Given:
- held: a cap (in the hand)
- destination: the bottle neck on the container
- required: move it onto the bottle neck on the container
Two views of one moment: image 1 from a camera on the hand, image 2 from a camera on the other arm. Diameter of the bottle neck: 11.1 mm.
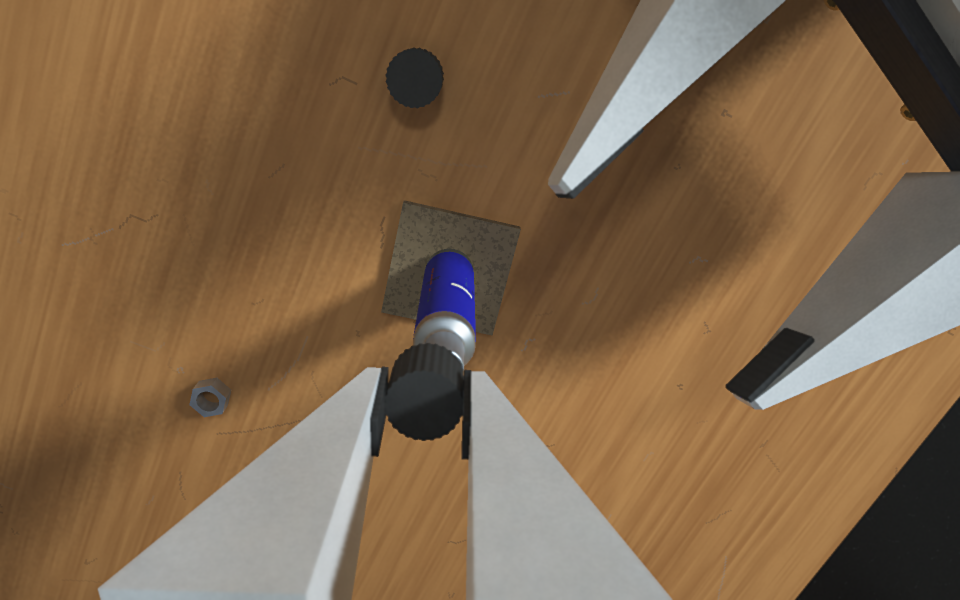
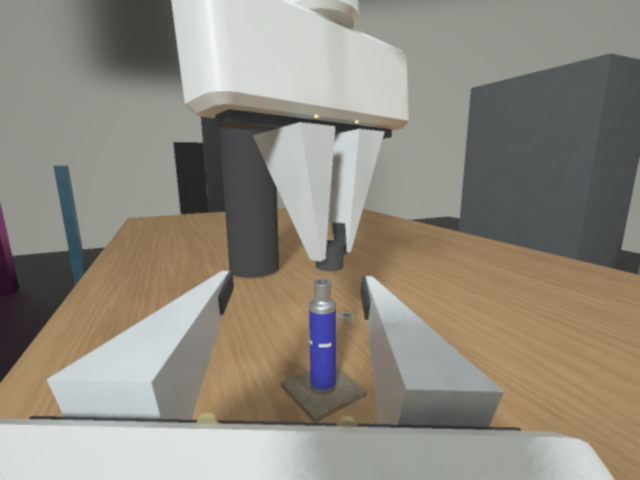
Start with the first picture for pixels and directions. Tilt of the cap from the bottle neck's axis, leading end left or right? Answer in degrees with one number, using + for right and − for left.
0
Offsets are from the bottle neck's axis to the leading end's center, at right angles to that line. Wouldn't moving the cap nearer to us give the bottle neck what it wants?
No
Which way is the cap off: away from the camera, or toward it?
toward
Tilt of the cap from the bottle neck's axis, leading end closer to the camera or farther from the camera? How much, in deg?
farther, 2°
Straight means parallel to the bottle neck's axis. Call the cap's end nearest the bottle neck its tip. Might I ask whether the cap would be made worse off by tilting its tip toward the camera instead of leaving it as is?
No
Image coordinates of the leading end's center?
(427, 376)
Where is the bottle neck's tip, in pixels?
(442, 369)
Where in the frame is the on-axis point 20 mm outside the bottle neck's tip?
(439, 408)
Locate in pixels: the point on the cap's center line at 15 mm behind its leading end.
(424, 405)
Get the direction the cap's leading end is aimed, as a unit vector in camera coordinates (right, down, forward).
[-0.01, -0.33, 0.94]
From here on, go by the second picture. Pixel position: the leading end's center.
(329, 266)
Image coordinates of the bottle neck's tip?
(322, 282)
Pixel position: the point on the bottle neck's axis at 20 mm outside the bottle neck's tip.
(322, 251)
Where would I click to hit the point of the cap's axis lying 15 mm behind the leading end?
(330, 244)
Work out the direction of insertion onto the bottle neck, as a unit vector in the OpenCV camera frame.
[0.01, 0.97, 0.23]
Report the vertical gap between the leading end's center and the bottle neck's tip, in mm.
10.2 mm
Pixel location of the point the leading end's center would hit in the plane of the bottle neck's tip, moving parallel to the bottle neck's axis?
(329, 281)
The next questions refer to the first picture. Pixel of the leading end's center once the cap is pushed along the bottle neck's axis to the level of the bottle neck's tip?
(429, 357)
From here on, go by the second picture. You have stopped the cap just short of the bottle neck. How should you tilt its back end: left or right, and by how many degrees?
Left, 2°
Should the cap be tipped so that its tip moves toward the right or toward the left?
Its tip should move toward the right.
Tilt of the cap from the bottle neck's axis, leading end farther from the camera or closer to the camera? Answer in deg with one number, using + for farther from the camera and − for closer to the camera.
1
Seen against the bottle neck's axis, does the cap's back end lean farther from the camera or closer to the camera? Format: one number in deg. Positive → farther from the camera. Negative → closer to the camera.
-1
